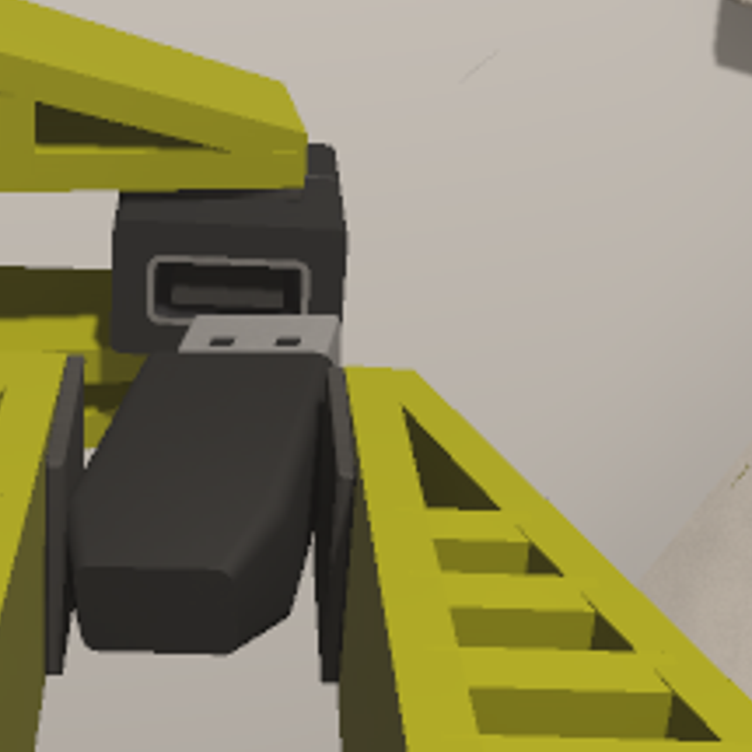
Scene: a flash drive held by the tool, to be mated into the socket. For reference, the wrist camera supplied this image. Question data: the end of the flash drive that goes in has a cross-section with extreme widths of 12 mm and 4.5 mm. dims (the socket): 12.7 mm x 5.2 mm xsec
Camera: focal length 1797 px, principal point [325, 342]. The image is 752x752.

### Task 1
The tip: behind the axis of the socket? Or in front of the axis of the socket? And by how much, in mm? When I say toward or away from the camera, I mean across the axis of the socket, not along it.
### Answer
Behind, 0.9 mm
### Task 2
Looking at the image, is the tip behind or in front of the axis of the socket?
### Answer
Behind
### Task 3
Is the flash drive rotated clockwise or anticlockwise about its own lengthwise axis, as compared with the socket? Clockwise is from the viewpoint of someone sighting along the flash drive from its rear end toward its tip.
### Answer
Anticlockwise
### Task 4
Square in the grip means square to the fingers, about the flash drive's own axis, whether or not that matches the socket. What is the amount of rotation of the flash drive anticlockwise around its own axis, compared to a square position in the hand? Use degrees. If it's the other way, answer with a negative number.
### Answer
+7
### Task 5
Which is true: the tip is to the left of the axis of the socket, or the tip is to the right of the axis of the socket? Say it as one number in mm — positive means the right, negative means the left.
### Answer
+3.4
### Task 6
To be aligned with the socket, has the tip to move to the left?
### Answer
Yes
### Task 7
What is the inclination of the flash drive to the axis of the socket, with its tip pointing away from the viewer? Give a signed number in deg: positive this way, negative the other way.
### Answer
+1
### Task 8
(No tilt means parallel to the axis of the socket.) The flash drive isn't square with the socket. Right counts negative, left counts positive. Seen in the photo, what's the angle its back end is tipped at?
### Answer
10°
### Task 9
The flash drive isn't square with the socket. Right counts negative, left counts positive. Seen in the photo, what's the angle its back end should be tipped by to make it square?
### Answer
-10°
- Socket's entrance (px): [228, 292]
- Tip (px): [268, 339]
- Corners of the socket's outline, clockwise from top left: [155, 261], [303, 268], [299, 323], [153, 316]
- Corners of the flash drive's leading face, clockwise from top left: [194, 314], [339, 314], [342, 365], [199, 364]
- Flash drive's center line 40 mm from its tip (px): [162, 596]
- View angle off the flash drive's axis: 25°
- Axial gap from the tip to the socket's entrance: 8.0 mm
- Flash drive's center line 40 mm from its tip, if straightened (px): [277, 605]
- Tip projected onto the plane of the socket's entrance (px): [267, 301]
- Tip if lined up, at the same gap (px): [227, 330]
